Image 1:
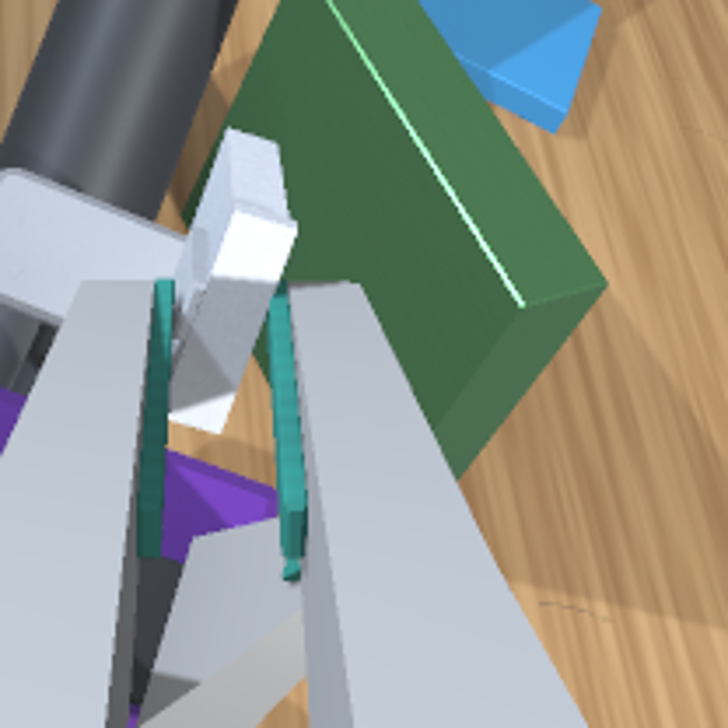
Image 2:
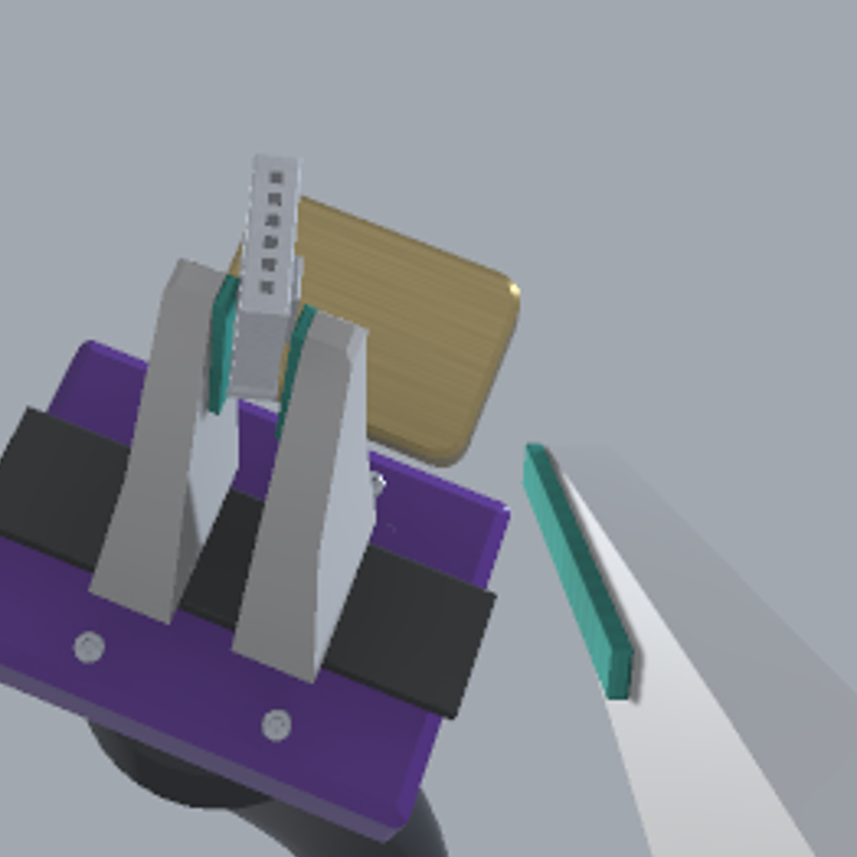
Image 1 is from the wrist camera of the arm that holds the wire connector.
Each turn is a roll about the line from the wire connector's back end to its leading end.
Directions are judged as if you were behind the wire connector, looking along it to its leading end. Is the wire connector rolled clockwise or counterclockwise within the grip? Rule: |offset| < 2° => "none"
clockwise
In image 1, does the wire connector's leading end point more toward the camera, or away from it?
away
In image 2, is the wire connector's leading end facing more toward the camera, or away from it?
toward
